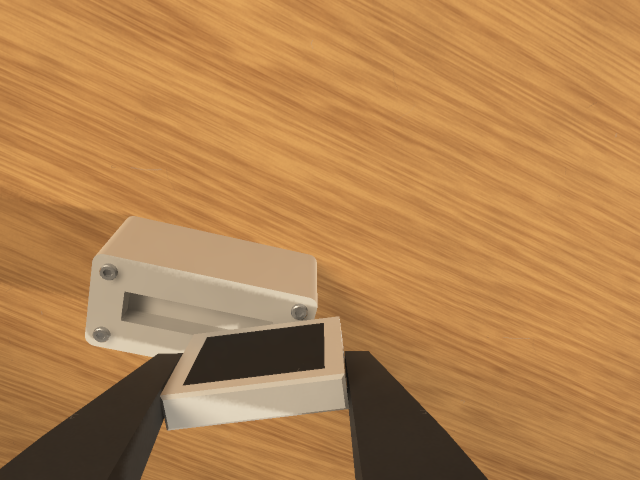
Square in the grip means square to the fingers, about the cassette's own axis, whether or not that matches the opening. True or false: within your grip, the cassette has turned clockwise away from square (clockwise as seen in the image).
False
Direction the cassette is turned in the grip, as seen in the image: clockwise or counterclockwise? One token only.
counterclockwise
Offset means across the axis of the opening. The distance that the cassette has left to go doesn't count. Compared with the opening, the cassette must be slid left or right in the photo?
Left
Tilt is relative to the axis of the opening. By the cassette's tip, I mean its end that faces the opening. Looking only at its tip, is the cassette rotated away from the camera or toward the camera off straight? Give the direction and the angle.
Away from the camera, 10°
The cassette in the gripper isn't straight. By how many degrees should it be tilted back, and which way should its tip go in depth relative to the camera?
10°, tip toward the camera
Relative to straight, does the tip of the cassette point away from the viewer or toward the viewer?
away
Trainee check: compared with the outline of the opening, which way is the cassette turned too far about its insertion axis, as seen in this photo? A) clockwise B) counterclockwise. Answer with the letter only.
B
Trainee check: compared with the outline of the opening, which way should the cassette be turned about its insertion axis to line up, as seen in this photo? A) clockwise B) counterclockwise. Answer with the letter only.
A
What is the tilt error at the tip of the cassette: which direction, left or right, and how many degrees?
Right, 3°
